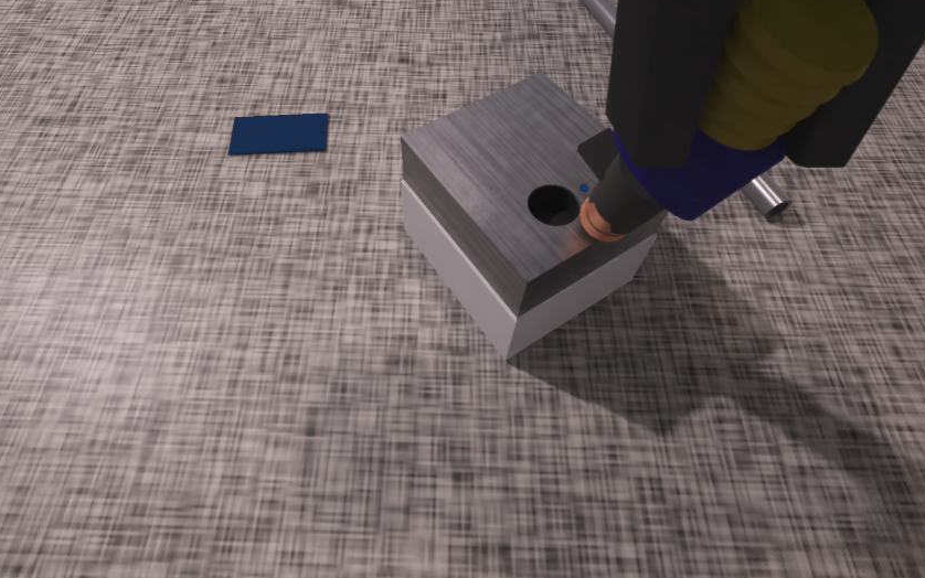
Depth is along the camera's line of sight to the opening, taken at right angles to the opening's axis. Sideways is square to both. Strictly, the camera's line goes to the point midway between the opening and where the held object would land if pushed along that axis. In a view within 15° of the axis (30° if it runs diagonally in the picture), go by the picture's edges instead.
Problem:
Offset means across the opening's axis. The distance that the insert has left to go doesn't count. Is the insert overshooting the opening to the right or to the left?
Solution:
right
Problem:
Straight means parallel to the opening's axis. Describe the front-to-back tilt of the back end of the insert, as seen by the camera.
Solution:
Leaning toward the camera
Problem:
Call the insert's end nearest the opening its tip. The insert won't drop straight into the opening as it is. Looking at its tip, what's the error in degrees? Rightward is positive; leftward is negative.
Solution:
-10°
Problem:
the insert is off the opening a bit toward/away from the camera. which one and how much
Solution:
toward, 0.8 mm
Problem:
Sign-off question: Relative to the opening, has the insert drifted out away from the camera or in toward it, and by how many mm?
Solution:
In toward the camera, 0.8 mm
